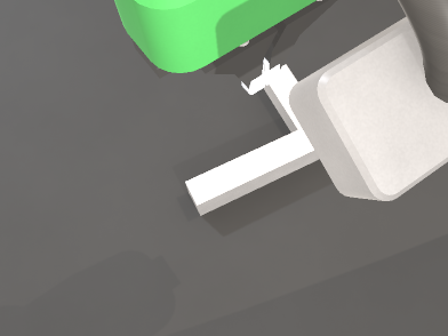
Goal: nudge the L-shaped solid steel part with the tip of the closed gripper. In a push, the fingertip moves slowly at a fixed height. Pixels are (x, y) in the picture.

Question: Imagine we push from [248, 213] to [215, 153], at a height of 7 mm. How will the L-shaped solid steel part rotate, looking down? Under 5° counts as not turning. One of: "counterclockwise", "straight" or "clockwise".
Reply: clockwise
